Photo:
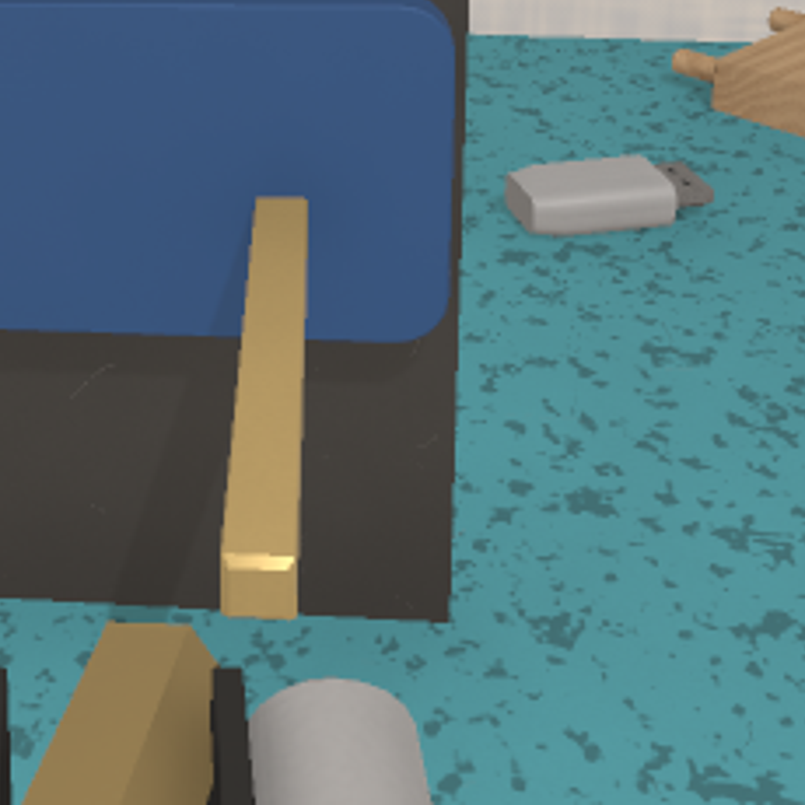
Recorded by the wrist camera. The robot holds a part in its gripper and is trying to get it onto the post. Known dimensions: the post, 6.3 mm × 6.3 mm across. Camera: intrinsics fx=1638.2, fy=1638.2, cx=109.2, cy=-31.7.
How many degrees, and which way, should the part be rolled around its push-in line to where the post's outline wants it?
7° clockwise.

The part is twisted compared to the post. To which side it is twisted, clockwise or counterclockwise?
Counterclockwise

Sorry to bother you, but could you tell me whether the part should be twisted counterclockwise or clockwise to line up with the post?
Clockwise

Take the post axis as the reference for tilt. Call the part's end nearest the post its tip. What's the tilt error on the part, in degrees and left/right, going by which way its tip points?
9° right

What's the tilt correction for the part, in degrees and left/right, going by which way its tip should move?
9° left

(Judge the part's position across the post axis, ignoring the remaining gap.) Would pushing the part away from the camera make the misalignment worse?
Yes

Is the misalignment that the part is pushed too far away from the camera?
Yes

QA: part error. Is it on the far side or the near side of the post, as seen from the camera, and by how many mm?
Far side, 3.2 mm

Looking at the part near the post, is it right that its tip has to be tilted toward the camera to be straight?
Yes

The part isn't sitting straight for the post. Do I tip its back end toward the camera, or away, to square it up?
Away

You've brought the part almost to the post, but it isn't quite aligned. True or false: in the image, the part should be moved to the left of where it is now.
False
